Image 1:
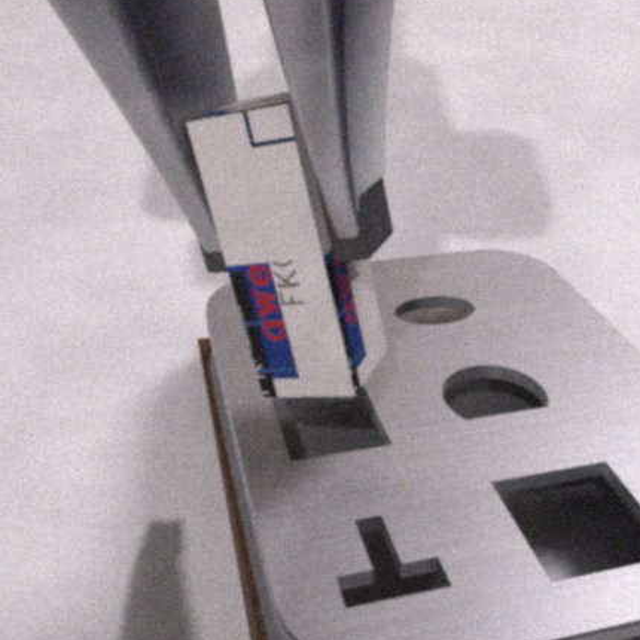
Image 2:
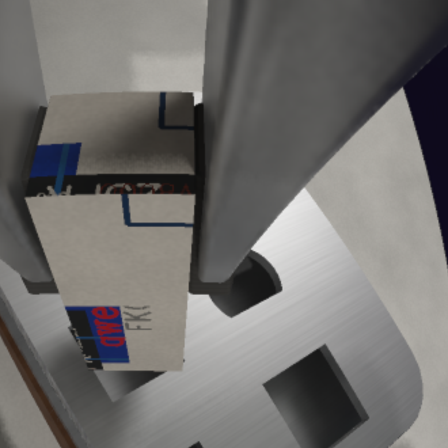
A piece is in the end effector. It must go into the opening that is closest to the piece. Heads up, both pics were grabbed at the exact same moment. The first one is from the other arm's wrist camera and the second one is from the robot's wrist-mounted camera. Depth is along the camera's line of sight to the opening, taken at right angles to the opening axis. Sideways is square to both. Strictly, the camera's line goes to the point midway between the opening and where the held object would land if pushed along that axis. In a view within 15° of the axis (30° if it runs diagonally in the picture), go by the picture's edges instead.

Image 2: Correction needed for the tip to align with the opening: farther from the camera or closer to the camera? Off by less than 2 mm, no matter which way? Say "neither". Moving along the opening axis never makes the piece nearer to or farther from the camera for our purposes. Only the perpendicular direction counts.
neither
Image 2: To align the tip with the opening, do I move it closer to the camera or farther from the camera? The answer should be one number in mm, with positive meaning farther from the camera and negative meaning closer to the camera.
0.8
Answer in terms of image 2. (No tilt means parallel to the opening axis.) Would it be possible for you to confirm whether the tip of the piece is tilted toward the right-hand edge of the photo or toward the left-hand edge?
It is tilted toward the right-hand edge.
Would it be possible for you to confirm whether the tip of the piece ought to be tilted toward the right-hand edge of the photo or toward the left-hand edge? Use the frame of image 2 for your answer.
It ought to be tilted toward the left-hand edge.
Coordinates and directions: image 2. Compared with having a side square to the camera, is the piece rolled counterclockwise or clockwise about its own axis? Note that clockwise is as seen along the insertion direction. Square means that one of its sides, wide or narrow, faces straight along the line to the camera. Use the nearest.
clockwise
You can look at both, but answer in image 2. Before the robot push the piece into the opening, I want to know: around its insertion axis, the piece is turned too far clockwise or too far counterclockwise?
Too far clockwise
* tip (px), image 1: (327, 373)
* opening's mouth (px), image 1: (329, 420)
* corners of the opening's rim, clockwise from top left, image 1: (271, 398), (363, 385), (392, 444), (290, 461)
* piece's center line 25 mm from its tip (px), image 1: (296, 250)
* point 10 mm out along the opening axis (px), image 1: (329, 379)
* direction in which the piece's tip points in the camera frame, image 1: [0.22, 0.91, 0.35]
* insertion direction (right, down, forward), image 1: [-0.01, 0.86, 0.52]
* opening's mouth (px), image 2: (127, 344)
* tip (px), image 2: (137, 328)
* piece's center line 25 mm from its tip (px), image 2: (129, 259)
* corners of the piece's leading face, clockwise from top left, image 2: (95, 289), (183, 290), (182, 371), (88, 370)
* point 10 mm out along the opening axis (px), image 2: (136, 328)
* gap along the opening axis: 12.1 mm
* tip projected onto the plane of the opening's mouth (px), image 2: (125, 347)
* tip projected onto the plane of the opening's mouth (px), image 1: (326, 422)
